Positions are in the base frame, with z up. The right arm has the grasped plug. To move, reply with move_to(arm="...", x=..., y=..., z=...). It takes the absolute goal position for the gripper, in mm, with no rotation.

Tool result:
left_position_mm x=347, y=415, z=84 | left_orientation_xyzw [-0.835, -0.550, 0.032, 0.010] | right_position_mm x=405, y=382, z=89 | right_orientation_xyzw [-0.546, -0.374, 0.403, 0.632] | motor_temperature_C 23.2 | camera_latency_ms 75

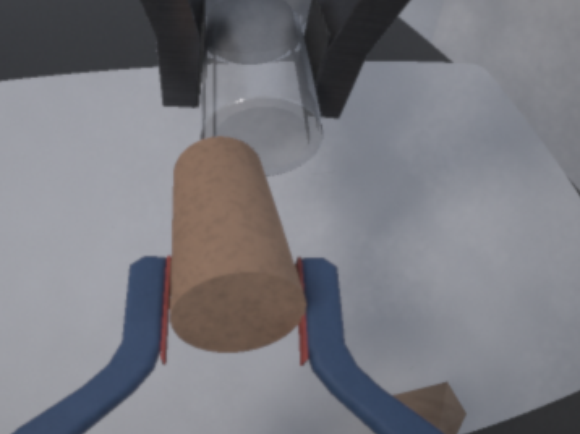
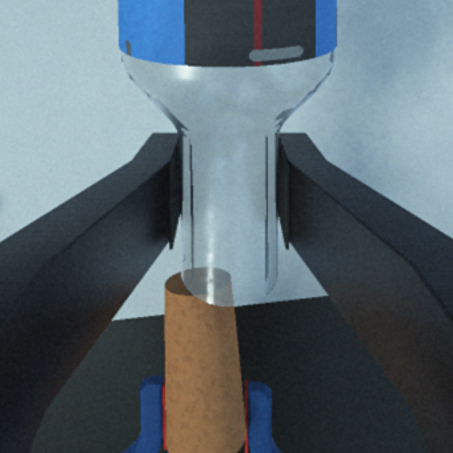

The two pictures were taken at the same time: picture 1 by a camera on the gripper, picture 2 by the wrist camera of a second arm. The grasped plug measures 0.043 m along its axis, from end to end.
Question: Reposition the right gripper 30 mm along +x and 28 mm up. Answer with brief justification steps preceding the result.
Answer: Now at x=405, y=382, z=89
Move by x=30, y=0, z=28
x: 405 + 30 = 435
y: 382 + 0 = 382
z: 89 + 28 = 117
Answer: move_to(arm="right", x=435, y=382, z=117)
